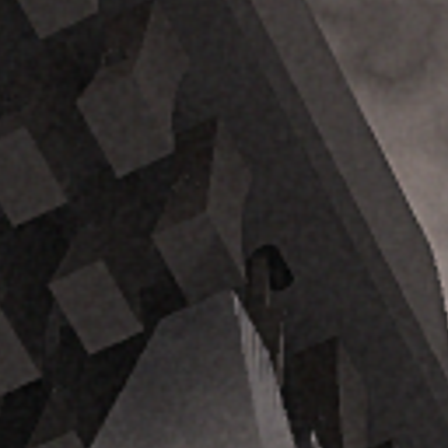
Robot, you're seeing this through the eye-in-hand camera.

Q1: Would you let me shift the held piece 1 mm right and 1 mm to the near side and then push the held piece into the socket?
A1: Not yet. Turn the held piece 28 deg counterclockwise, as seen from its back end. Then make that move, and guide it straight in.
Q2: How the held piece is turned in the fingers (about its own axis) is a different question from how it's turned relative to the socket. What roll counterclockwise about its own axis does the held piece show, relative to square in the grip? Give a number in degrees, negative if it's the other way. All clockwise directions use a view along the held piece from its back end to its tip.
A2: -28
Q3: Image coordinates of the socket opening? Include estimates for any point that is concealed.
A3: (272, 268)
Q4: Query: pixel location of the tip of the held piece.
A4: (257, 276)
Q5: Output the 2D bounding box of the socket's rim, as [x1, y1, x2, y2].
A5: [251, 243, 293, 291]
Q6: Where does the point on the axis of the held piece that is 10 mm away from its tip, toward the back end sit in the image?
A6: (255, 323)
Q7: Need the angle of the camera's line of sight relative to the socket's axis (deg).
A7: 24 deg
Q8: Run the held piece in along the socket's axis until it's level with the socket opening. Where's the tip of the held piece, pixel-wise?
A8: (257, 275)
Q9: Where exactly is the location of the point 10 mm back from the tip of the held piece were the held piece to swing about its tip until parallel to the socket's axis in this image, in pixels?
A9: (255, 323)
